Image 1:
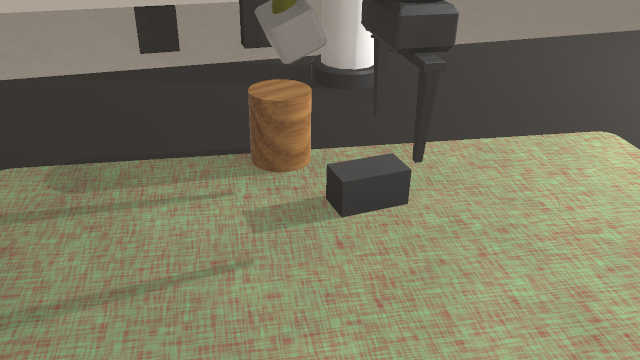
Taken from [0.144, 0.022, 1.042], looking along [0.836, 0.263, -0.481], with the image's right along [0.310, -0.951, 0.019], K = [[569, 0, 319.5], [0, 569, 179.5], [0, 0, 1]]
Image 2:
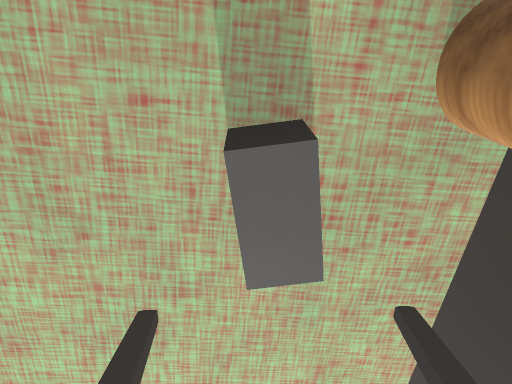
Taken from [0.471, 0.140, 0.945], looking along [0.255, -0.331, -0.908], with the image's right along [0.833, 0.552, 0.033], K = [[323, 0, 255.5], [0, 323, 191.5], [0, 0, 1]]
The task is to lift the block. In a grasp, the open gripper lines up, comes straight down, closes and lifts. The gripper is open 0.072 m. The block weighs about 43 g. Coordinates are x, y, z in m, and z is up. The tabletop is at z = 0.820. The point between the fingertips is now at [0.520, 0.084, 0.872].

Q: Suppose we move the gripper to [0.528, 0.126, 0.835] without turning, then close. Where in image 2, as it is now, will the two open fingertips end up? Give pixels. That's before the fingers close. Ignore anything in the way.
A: [256, 172] and [448, 172]

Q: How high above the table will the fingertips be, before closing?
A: 0.015 m

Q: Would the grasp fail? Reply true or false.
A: true
